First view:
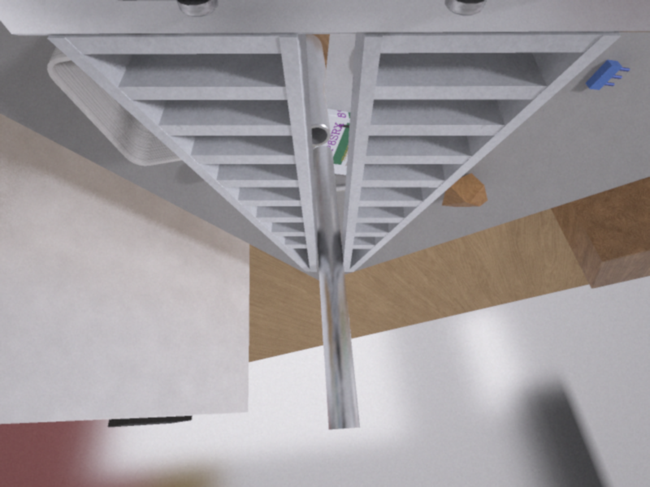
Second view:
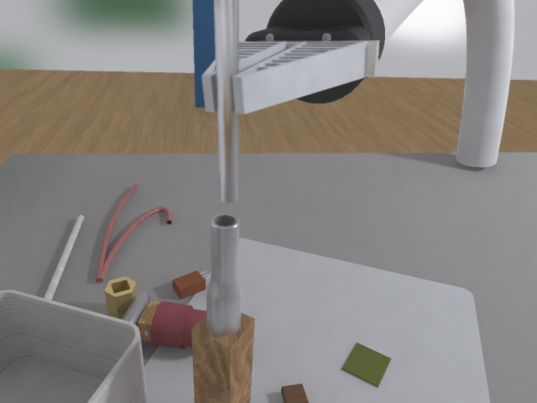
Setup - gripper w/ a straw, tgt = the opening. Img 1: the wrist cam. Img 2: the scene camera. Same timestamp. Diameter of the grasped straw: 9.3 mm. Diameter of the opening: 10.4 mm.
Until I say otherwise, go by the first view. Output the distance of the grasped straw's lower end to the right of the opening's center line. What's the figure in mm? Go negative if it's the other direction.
2

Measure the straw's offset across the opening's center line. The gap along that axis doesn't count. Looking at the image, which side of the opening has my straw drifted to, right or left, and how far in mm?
Right, 2 mm

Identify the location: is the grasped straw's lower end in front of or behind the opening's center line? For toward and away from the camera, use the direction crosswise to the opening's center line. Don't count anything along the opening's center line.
in front

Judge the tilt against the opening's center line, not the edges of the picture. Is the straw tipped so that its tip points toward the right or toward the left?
Its tip points toward the right.

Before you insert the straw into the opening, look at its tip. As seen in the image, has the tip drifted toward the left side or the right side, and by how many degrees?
The right side, 2 degrees
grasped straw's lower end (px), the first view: [322, 153]
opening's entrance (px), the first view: [316, 136]
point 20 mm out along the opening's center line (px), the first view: [320, 169]
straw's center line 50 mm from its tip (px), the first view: [330, 251]
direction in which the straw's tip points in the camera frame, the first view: [-0.06, -0.87, 0.49]
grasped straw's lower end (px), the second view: [229, 198]
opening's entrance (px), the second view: [224, 220]
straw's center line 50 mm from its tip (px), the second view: [227, 90]
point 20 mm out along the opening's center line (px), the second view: [225, 183]
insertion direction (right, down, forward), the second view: [-0.05, 0.87, 0.48]
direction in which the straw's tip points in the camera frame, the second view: [-0.02, 0.89, 0.46]
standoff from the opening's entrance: 12 mm
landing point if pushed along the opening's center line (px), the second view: [228, 220]
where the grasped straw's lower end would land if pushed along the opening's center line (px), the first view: [319, 134]

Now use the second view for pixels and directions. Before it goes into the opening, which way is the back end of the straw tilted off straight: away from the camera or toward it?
The back end is tilted 2° away from the camera.

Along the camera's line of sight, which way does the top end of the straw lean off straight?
Away from the camera

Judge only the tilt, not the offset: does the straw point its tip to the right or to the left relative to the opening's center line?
right

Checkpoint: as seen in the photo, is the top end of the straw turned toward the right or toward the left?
left
